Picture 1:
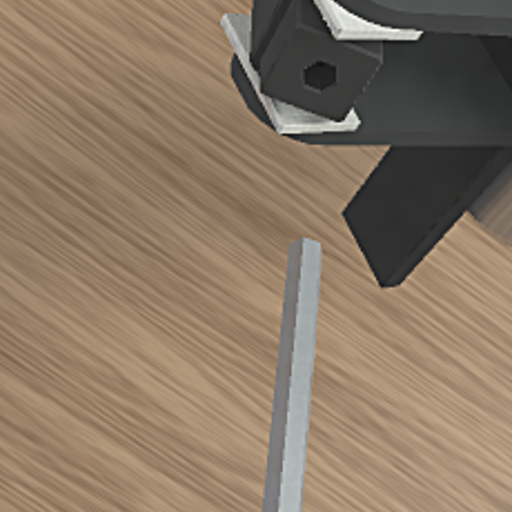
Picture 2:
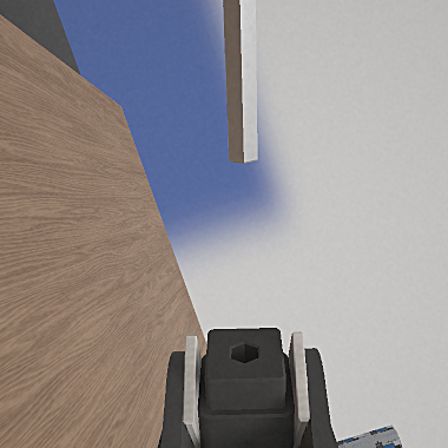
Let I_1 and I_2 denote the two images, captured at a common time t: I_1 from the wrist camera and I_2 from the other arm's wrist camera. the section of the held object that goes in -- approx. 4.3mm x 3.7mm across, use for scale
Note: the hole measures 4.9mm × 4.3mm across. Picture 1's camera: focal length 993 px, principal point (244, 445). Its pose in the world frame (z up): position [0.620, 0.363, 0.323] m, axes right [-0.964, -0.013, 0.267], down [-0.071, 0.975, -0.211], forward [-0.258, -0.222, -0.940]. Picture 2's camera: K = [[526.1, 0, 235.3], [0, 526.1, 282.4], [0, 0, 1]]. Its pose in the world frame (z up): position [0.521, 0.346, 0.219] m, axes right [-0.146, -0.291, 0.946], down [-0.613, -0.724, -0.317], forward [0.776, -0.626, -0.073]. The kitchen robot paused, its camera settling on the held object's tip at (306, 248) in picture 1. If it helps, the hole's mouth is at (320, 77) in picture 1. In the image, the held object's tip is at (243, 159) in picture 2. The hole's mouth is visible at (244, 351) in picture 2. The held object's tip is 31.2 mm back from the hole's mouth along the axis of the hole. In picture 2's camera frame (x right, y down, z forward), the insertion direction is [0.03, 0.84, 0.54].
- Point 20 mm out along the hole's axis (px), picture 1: (320, 186)
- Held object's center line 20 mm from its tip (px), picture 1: (293, 387)
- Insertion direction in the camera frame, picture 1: [0.04, -0.87, 0.50]
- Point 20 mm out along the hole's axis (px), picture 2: (241, 242)
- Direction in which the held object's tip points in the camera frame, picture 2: [0.03, 0.88, 0.48]
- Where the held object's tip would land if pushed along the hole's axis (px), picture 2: (247, 343)
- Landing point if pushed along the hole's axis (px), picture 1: (307, 69)
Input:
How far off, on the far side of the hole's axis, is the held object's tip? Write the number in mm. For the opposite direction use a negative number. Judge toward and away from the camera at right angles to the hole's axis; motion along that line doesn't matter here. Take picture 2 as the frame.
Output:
2.1
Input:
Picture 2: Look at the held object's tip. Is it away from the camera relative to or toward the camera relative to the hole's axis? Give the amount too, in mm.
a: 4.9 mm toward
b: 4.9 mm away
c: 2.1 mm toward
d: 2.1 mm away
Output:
d
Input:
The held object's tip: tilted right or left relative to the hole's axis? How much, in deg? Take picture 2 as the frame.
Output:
0°
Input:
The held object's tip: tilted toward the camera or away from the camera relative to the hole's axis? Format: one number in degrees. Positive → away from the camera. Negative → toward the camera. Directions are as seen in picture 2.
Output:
-4
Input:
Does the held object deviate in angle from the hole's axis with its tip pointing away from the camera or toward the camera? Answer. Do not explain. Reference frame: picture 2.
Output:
Toward
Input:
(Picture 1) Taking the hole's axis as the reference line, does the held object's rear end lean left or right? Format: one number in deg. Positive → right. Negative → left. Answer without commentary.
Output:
-3
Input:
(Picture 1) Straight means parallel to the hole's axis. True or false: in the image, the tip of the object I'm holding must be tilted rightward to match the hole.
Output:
False
